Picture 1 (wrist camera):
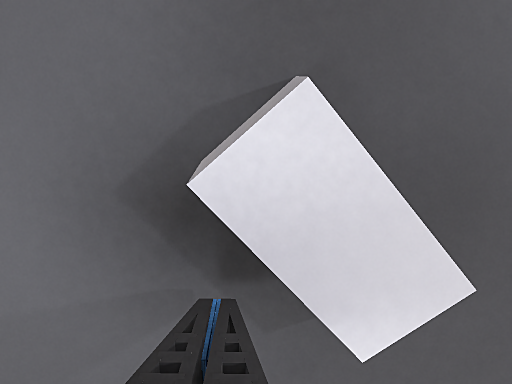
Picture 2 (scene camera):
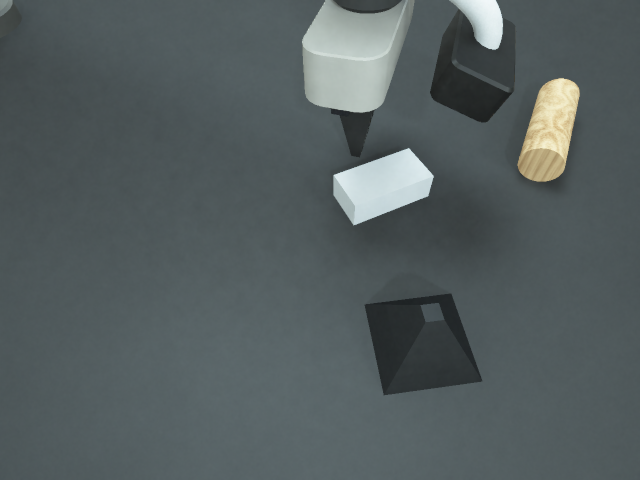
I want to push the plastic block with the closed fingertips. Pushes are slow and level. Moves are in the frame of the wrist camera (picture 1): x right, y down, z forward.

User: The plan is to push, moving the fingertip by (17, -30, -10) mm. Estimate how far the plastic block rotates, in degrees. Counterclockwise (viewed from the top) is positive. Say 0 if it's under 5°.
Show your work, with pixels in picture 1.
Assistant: The push goes from (217, 309) to (284, 197).
In picture 1, it goes mostly up.
The center of mass is at (329, 221).
The push's line passes left of the center of mass.
Pushing up, left of the center of mass, turns it clockwise.
Answer: -30
